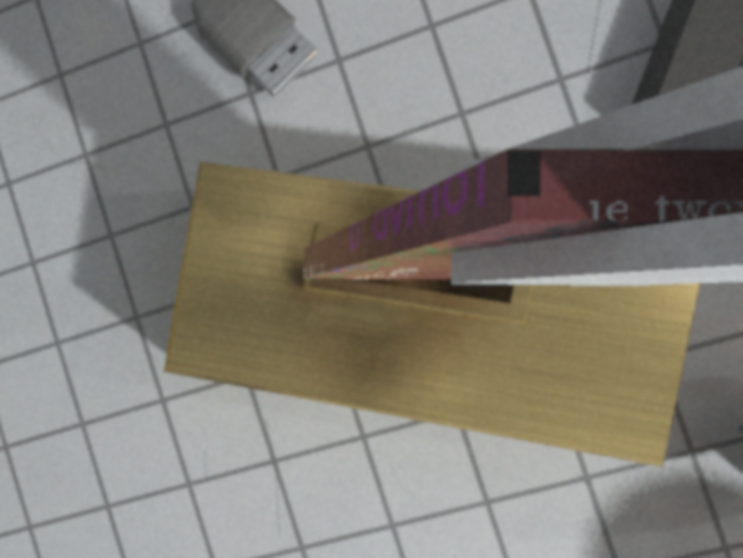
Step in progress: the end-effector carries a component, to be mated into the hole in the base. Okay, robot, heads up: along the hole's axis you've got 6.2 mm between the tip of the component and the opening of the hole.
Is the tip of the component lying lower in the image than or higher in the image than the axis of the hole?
Higher
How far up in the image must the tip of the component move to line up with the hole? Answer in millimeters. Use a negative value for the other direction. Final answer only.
-2.5
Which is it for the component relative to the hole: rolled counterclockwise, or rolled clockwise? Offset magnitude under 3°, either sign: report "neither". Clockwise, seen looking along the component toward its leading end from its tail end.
Counterclockwise
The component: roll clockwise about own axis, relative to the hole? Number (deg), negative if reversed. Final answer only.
-10
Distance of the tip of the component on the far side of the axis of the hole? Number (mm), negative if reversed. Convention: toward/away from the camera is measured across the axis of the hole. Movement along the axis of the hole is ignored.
-6.1
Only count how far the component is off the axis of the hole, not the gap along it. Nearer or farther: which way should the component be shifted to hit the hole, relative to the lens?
Farther
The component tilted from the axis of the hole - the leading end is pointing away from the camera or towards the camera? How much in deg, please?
8° towards
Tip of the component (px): [393, 263]
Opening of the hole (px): [419, 270]
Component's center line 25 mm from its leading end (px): [480, 243]
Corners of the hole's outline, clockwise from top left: [331, 239], [517, 266], [510, 303], [325, 274]
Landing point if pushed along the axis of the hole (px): [383, 266]
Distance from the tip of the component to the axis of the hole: 6.5 mm
